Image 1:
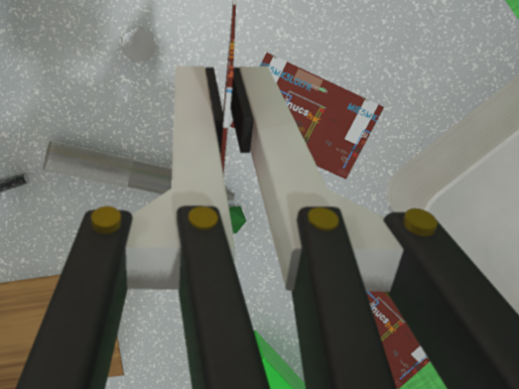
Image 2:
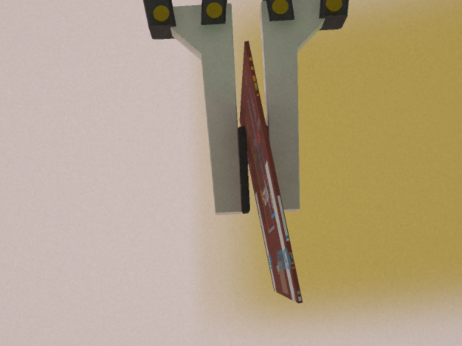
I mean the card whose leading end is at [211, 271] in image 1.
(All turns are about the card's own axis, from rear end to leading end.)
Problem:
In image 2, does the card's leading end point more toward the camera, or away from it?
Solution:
Toward
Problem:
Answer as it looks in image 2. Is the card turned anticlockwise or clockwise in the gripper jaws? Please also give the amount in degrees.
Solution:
Anticlockwise, 8 degrees
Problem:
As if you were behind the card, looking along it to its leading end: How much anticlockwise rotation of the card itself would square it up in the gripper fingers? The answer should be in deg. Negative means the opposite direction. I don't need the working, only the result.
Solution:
+8
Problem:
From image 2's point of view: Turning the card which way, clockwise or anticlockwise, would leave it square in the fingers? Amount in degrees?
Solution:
Clockwise, 8 degrees
